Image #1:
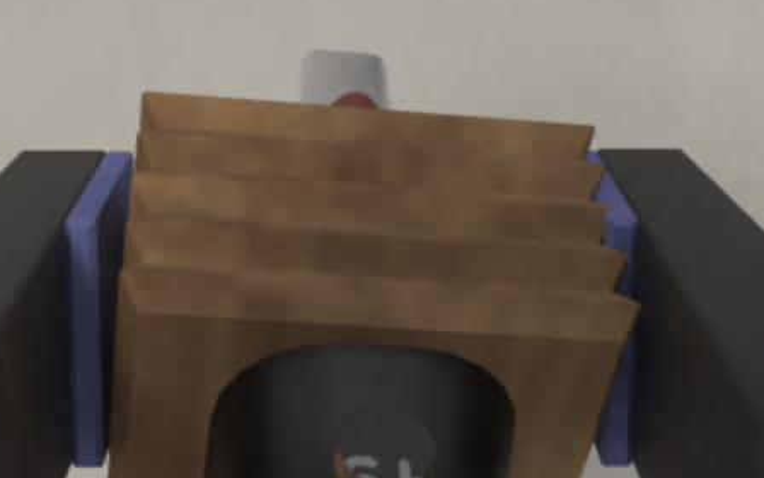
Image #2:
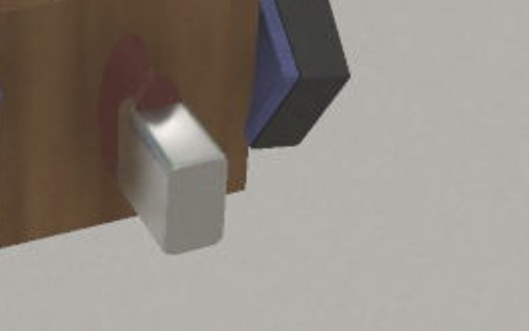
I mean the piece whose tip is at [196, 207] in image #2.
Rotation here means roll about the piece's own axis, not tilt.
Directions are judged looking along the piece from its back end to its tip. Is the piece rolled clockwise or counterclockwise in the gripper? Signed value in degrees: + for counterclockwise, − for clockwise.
-7.6
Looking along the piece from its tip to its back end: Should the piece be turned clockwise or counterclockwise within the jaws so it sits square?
Clockwise
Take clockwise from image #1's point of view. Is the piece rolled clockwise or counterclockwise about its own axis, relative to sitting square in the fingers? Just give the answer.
Clockwise
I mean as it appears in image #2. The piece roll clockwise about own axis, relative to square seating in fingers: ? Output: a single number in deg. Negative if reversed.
-7.6
